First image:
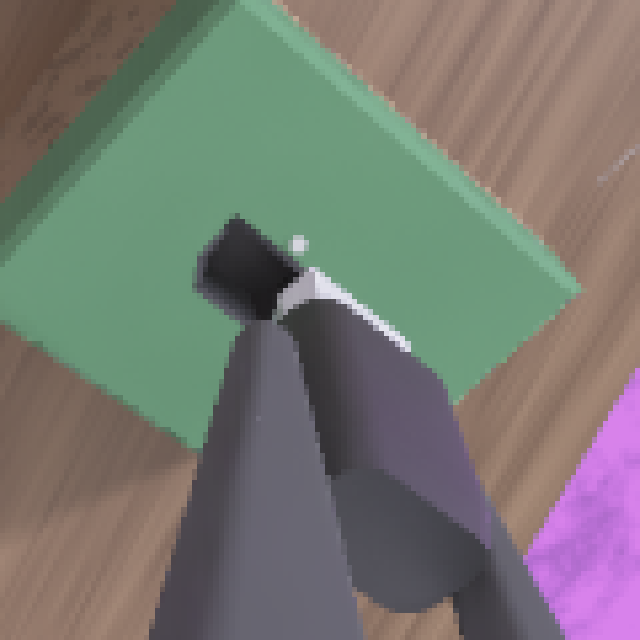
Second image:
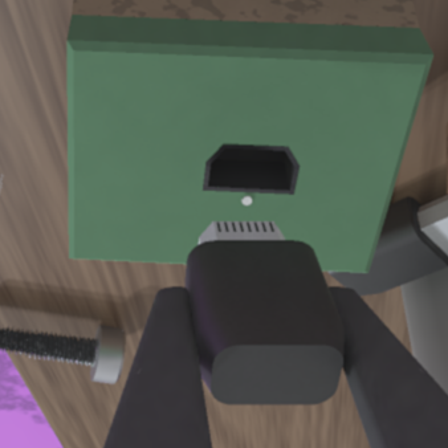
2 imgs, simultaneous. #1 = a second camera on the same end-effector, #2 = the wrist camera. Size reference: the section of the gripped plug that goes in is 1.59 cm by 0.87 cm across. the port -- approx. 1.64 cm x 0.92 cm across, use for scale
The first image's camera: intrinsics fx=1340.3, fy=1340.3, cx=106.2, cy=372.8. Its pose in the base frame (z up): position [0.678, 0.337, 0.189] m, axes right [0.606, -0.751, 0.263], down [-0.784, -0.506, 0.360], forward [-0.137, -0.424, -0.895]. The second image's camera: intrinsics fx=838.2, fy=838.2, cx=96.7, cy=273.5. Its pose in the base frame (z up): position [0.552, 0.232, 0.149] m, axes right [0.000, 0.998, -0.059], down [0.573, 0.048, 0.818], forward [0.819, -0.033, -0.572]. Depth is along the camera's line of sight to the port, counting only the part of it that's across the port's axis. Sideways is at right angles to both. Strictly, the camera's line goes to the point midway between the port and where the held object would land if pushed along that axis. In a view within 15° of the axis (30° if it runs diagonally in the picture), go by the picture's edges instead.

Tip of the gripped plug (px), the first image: (332, 327)
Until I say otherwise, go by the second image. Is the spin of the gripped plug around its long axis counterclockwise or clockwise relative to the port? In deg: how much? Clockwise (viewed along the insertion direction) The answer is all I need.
Counterclockwise, 1.0°
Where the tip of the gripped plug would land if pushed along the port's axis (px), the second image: (235, 192)
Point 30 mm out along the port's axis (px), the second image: (266, 268)
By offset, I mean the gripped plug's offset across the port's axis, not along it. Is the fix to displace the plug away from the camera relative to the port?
No
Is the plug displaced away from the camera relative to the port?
Yes
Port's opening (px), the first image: (257, 284)
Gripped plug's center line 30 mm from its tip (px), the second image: (267, 344)
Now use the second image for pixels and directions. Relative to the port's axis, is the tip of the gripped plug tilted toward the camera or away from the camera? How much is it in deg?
Away, 4.9°
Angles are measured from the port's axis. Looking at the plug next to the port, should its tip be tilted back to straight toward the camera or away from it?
Its tip should be tilted back toward the camera.
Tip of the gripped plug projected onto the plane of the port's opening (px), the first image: (302, 264)
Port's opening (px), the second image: (251, 169)
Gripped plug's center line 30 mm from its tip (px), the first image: (374, 493)
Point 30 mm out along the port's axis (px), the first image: (312, 418)
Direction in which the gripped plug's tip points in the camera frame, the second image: [0.00, -0.58, 0.82]
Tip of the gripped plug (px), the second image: (241, 240)
